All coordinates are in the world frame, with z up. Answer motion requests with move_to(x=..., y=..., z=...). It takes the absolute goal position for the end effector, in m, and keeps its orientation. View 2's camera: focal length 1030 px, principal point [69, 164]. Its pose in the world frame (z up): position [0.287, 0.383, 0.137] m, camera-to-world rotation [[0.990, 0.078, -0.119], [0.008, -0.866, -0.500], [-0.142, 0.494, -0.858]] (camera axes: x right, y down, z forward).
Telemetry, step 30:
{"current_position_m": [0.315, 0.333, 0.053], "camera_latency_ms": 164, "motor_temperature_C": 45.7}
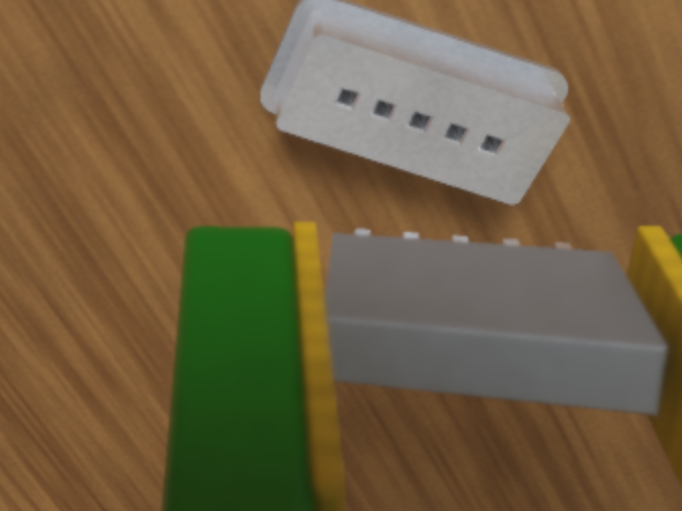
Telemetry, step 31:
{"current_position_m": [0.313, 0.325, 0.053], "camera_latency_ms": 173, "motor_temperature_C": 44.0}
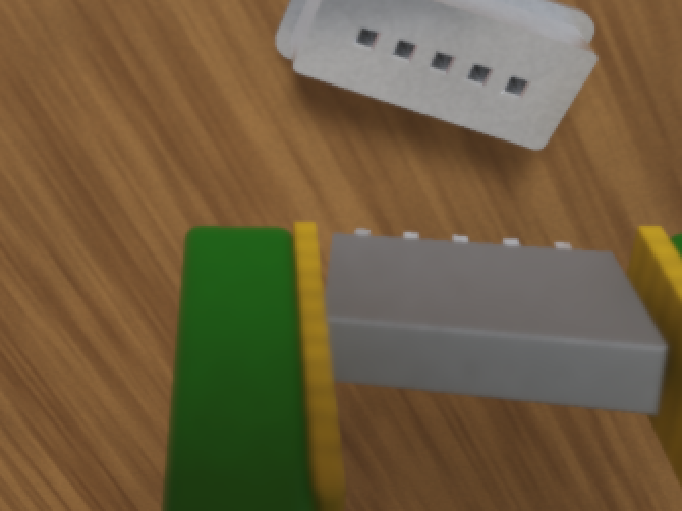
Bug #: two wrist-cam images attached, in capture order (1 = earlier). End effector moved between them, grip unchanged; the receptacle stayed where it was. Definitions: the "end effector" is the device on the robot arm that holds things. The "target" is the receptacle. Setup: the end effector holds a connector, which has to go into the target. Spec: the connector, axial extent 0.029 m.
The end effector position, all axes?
[0.313, 0.325, 0.053]

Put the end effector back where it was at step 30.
move_to(x=0.315, y=0.333, z=0.053)

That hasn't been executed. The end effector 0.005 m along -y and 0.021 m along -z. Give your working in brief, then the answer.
Now at [0.313, 0.325, 0.053]
Move by [0.000, -0.005, -0.021]
x: 0.313 + 0.000 = 0.313
y: 0.325 - 0.005 = 0.320
z: 0.053 - 0.021 = 0.032
Answer: move_to(x=0.313, y=0.320, z=0.032)
